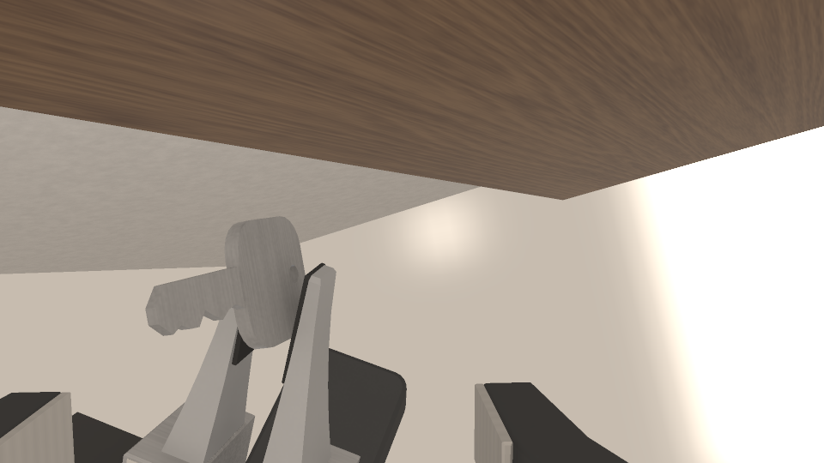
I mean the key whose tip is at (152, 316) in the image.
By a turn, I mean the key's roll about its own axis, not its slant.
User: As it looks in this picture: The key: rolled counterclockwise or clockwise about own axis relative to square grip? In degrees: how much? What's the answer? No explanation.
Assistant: 27 deg counterclockwise
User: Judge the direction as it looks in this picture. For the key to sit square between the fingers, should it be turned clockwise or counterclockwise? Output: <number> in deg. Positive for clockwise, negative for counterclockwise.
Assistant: 27
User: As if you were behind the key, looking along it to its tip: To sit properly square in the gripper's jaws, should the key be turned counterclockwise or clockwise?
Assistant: counterclockwise
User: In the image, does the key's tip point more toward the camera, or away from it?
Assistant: toward
